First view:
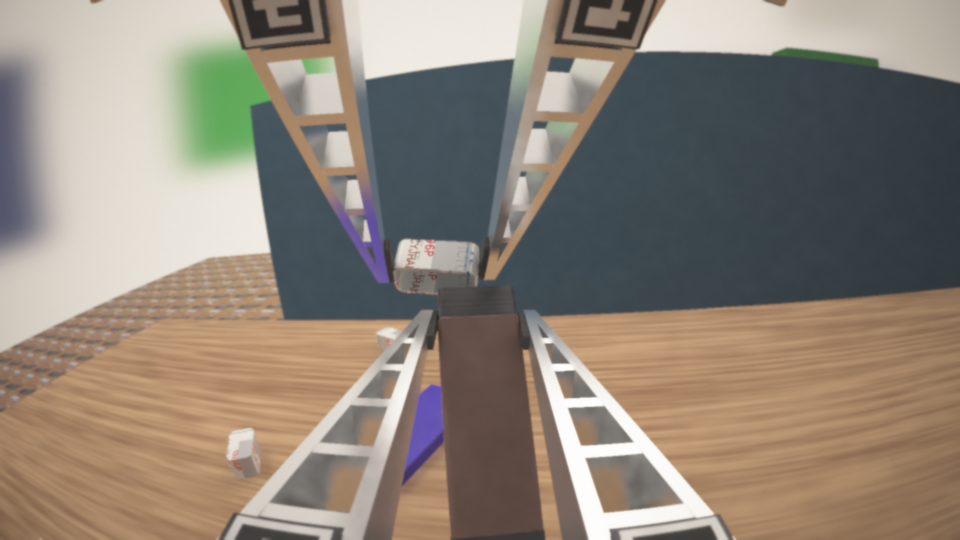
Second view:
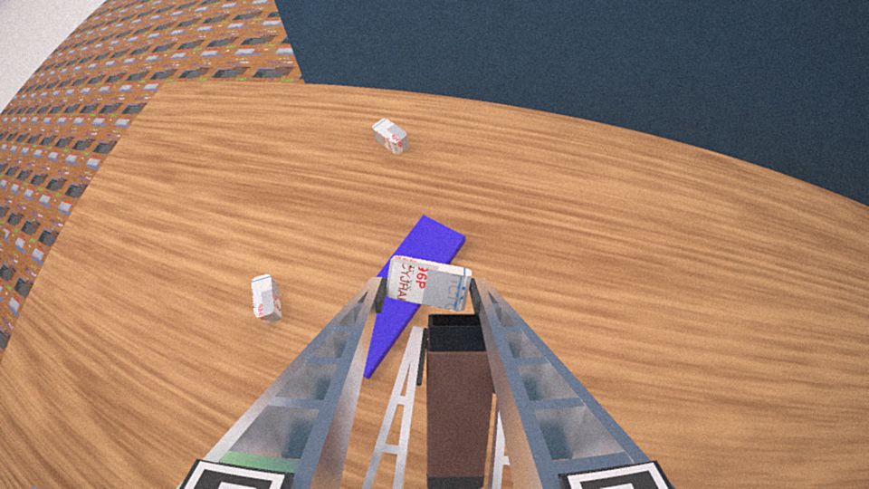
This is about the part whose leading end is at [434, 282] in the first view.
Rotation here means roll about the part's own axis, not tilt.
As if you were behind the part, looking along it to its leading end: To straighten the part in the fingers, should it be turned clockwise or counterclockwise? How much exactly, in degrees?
counterclockwise, 5 degrees
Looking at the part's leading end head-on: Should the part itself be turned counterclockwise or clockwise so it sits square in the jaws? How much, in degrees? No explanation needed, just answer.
clockwise, 5 degrees
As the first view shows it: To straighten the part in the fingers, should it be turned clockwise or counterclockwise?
clockwise
